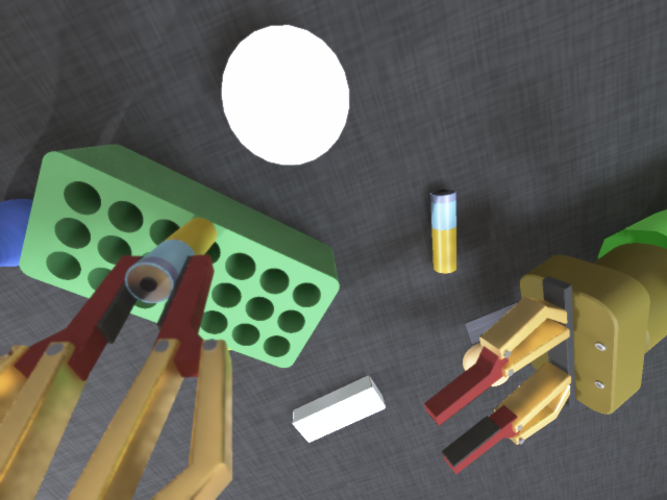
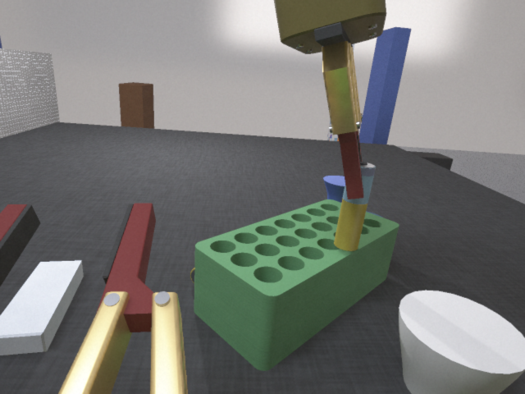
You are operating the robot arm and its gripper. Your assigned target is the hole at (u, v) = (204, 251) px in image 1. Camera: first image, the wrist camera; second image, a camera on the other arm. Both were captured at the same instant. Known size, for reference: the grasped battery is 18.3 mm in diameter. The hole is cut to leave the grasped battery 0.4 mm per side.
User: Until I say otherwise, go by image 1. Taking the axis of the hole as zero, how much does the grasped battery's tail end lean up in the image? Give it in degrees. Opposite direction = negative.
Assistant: 1
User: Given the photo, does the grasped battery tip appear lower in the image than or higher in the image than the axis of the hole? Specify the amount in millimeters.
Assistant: Higher, 12.6 mm
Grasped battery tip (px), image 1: [201, 232]
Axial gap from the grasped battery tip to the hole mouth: 1.8 mm
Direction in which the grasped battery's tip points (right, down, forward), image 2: [-0.09, 0.93, 0.34]
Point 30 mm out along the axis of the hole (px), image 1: [187, 273]
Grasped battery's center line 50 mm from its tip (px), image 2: [358, 184]
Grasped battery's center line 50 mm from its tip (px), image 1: [165, 268]
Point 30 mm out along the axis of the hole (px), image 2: [335, 208]
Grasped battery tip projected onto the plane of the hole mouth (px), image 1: [202, 231]
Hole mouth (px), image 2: [329, 244]
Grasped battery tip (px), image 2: [345, 245]
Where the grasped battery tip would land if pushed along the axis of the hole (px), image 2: [345, 247]
